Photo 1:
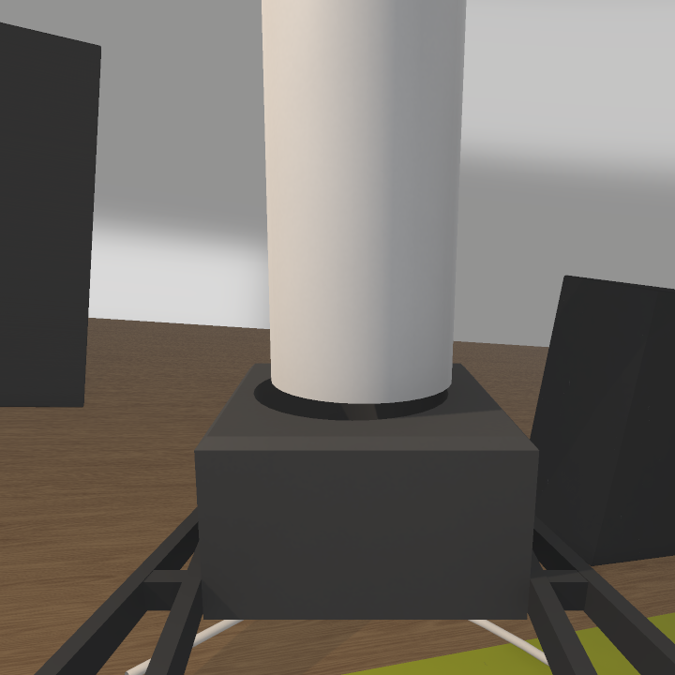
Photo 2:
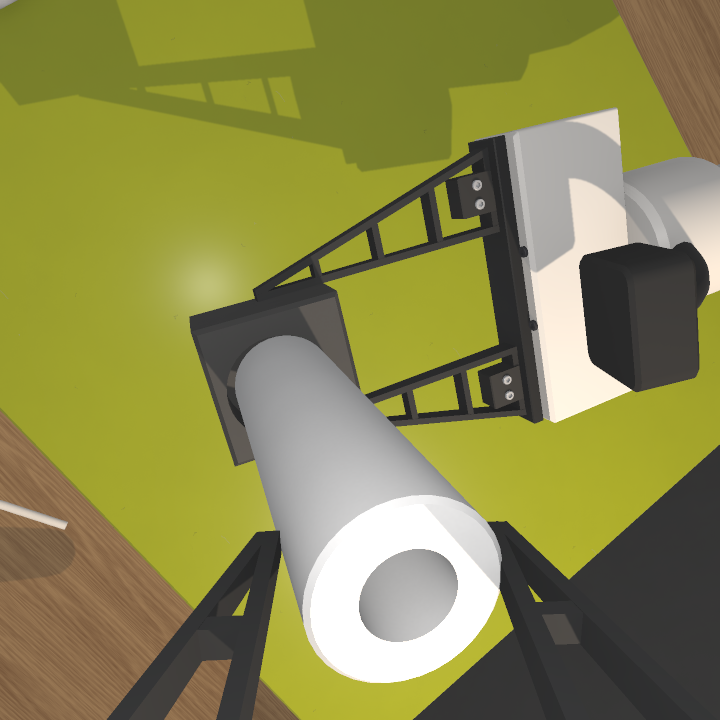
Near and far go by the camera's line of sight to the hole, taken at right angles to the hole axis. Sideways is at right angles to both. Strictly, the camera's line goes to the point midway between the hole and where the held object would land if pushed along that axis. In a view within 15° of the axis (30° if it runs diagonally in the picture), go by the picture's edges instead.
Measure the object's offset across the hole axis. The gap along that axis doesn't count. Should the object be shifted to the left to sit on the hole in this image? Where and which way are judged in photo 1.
Yes

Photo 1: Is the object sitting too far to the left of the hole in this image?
No

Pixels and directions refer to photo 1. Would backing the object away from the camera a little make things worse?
No

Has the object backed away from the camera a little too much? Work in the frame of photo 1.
No

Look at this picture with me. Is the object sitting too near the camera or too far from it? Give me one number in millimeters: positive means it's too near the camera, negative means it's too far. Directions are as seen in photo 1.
+1.5 mm
